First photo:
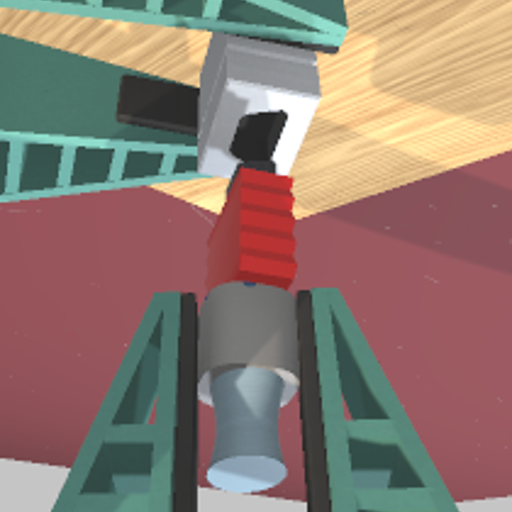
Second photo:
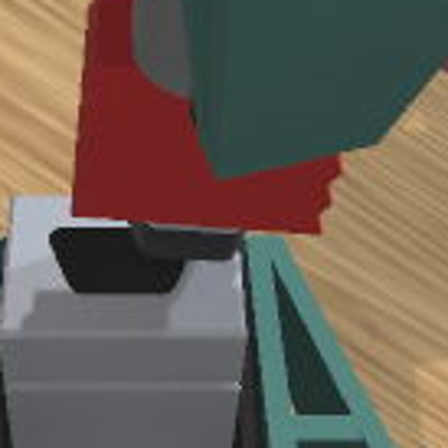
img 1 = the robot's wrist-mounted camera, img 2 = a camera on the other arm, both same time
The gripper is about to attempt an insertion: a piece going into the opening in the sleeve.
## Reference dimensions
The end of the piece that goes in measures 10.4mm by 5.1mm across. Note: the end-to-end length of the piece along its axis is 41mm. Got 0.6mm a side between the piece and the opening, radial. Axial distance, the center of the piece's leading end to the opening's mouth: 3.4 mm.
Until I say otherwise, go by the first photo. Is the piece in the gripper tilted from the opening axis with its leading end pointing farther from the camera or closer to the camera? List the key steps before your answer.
Leading end at (248, 179)
30 mm back along its center line: (247, 379)
If it were straight, that would be at (253, 369)
The difference has a component of 11.0 px farther from the camera
At about 4.62 px/mm, that's 11.0 / 4.62 = 2.4 mm
Its rear end leans asin(2.4 / 30) = 5° that way, so its leading end points closer to the camera
So: closer
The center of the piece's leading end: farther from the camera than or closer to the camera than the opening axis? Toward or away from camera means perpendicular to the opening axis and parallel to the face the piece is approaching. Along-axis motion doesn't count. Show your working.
The first photo: leading end at (248, 179), opening at (256, 138)
The second photo: leading end at (186, 232), opening at (122, 260)
Let g be the gap along the axis, d the offset away from the first photo's camera, and s the offset to the right in the first photo
s ≈ -1.3 mm
In the first photo it looks 5.7 mm out along the axis: 0.69 g + 0.72 d + 0.01 s = 5.7
In the second photo it looks 4.8 mm across the axis (right is positive): 0.96 d - 0.28 s = 4.8
Solving: g = 3.5 mm, d = 4.6 mm
So: farther
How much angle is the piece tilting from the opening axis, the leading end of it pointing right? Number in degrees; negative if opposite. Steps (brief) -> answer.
Leading end at (248, 179)
30 mm back along its center line: (247, 379)
If it were straight, that would be at (253, 369)
The difference has a component of 7.1 px left
At about 8.65 px/mm, that's 7.1 / 8.65 = 0.8 mm
Its rear end leans asin(0.8 / 30) = 2° that way, so its leading end points right
So: 2
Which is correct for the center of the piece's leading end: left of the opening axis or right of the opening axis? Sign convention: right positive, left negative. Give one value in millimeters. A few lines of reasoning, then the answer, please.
Leading end at (248, 179), opening at (256, 138)
Gap along the axis ≈ 3.4 mm
Pushed straight in, it lands at (248, 162)
Its miss has a component of 9.3 px left
Scale that way ≈ 7.11 px/mm
Offset = 9.3 / 7.11 = 1.3 mm
So: -1.3
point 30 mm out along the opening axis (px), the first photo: (263, 320)
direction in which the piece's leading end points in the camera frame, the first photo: [0.03, -0.75, 0.67]
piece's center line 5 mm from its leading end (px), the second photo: (195, 191)
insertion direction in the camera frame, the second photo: [0.00, 0.73, 0.68]
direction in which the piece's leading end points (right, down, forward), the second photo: [-0.08, 0.73, 0.68]
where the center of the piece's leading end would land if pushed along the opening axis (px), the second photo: (184, 259)
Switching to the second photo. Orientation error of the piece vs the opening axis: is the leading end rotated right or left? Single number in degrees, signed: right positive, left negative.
-5
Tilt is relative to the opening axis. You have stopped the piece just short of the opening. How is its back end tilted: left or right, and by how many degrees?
Right, 5°
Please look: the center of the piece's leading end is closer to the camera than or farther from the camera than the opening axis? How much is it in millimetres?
0.3 mm farther
